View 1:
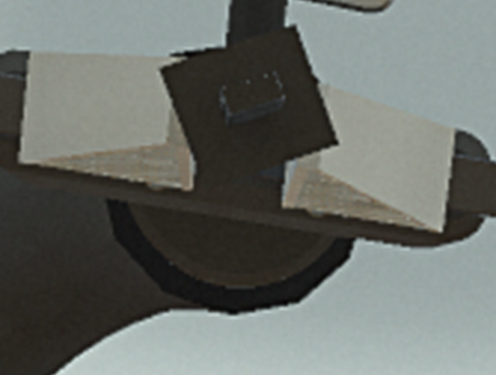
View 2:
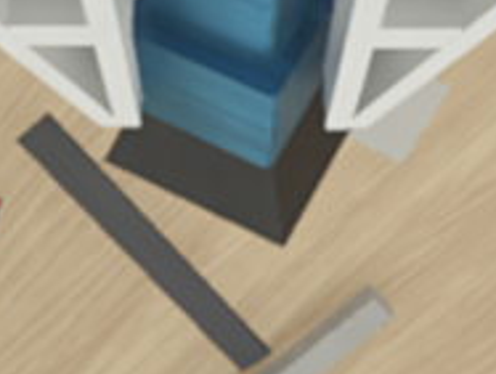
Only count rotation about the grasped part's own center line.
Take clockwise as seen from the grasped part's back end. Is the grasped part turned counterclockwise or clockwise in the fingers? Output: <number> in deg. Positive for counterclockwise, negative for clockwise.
-28
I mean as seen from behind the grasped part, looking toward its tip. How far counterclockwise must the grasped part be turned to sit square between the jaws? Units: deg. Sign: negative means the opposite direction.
+28
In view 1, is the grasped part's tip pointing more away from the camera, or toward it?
toward
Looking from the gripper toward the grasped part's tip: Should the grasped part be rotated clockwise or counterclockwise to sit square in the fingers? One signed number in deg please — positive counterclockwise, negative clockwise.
+28
